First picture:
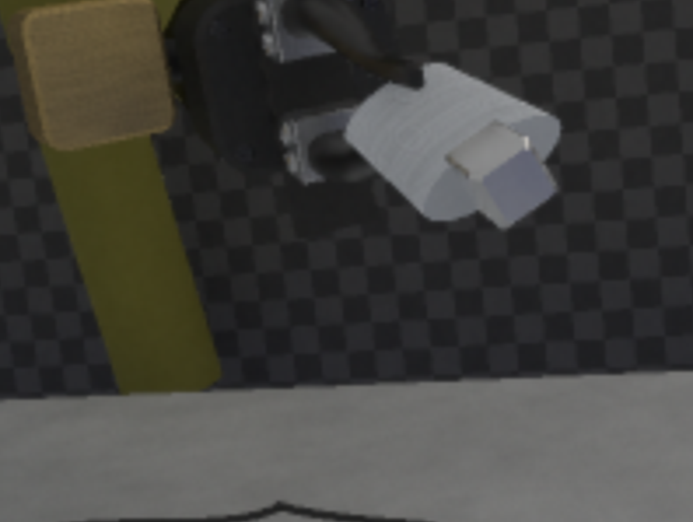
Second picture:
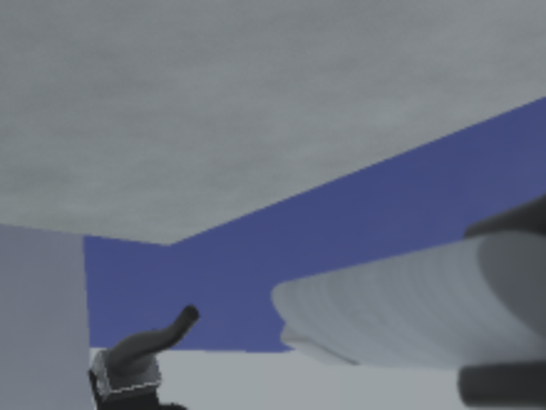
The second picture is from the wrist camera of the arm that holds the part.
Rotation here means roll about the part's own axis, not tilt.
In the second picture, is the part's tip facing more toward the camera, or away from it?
away
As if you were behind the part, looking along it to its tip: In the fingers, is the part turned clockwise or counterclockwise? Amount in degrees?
clockwise, 24 degrees
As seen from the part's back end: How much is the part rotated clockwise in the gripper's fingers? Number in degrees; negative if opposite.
24
